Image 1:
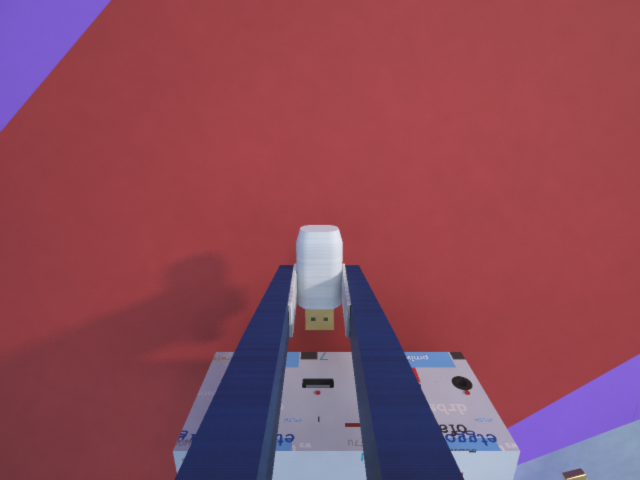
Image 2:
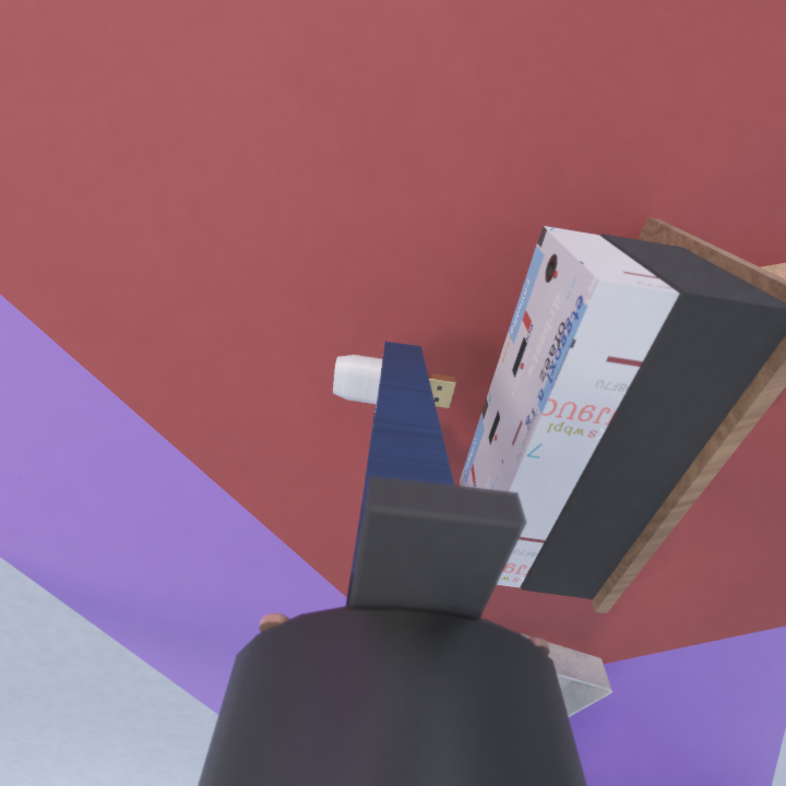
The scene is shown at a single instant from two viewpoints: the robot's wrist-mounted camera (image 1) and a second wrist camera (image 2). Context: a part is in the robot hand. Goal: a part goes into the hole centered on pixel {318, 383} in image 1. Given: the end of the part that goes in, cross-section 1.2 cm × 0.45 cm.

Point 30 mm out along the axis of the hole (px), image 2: (409, 415)
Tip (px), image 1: (319, 327)
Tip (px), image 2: (452, 392)
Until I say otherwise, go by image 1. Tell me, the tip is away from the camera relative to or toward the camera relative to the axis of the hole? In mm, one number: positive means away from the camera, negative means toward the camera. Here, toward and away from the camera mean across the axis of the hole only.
17.7
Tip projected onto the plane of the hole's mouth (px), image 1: (319, 354)
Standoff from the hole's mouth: 13.8 mm
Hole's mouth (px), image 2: (494, 427)
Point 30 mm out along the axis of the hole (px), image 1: (317, 317)
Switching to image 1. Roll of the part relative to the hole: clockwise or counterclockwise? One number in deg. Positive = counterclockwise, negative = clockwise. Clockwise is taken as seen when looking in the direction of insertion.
0
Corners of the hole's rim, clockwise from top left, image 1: (302, 378), (333, 378), (334, 387), (301, 387)
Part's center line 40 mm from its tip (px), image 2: (348, 377)
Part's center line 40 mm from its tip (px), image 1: (319, 240)
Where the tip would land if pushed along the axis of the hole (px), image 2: (487, 398)
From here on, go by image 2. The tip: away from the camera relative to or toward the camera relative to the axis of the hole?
Away
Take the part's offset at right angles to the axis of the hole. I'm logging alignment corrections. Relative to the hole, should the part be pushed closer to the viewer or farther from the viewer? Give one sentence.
It should be pushed closer to the viewer.
